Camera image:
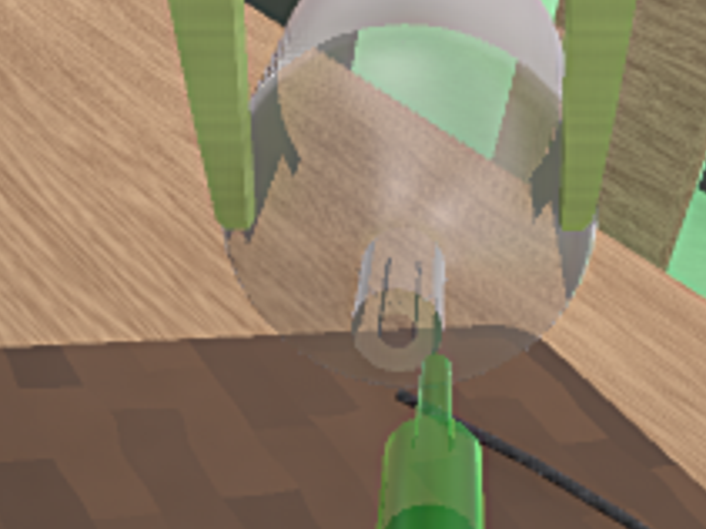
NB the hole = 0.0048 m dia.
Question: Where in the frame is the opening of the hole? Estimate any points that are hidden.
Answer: (397, 330)
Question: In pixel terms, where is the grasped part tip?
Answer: (436, 366)
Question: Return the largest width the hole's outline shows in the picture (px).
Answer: 39
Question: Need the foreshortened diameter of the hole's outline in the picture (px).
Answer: 35
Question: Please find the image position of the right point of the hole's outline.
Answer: (416, 332)
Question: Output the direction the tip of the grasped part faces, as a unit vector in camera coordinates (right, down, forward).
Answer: [0.01, -0.52, 0.85]
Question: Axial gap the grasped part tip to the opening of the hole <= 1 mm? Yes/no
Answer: Yes
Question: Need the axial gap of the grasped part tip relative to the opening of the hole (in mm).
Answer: 0
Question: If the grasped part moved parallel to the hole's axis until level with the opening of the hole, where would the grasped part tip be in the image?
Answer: (436, 366)
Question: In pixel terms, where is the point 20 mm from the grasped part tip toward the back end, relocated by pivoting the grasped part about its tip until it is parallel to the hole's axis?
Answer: (432, 449)
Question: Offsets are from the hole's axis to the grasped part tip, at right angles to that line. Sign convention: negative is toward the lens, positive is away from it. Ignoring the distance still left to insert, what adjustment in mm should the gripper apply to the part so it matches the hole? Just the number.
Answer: -4
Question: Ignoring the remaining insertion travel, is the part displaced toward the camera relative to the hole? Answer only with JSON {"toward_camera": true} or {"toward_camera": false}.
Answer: {"toward_camera": false}
